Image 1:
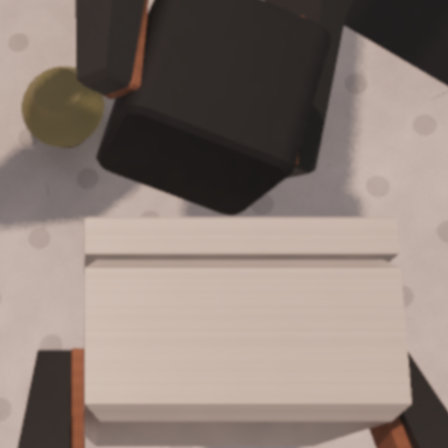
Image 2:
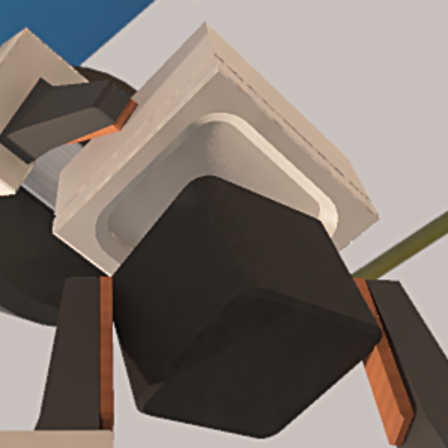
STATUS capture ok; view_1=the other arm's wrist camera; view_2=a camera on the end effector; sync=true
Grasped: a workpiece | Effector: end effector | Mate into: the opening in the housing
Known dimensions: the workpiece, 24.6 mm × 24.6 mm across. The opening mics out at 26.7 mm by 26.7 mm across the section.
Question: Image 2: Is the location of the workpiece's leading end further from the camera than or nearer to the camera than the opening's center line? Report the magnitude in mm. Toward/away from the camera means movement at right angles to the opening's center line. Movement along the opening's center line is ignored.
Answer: nearer, 4 mm

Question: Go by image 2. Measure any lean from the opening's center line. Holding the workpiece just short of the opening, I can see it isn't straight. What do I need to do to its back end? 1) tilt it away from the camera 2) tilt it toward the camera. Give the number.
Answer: 2

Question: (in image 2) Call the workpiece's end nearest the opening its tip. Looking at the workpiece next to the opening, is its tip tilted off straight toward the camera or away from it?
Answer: Its tip is tilted off toward the camera.

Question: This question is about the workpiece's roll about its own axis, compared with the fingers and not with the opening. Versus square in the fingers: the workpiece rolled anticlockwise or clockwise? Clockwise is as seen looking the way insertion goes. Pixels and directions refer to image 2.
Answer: clockwise

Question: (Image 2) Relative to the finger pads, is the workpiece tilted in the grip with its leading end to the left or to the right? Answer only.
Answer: left

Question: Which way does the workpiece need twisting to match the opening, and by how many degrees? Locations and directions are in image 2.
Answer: Clockwise, 10.1°

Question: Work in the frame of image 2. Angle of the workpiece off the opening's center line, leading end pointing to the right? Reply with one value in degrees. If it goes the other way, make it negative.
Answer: -8.6

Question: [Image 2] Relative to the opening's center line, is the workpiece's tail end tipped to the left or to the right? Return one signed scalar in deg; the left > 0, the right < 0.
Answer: -8.6

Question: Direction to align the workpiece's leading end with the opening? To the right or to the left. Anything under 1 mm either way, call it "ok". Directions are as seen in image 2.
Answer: right

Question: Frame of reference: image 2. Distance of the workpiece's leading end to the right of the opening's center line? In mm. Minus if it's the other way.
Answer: -1
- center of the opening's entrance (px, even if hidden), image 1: [216, 262]
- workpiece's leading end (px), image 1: [186, 169]
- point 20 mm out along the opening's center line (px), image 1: [211, 128]
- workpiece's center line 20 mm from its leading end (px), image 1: [224, 46]
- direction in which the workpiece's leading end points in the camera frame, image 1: [-0.30, 0.94, -0.16]
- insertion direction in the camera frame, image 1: [0.00, 0.98, -0.20]
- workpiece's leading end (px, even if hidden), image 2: [213, 256]
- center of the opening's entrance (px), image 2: [216, 226]
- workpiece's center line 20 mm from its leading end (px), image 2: [257, 367]
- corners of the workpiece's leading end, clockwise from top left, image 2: [198, 171], [323, 223], [224, 325], [102, 288]
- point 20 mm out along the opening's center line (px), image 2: [230, 298]
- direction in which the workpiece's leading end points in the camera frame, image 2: [-0.21, -0.71, 0.67]
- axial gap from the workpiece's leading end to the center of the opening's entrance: 14 mm
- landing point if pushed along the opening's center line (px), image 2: [204, 208]
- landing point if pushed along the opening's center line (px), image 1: [188, 264]
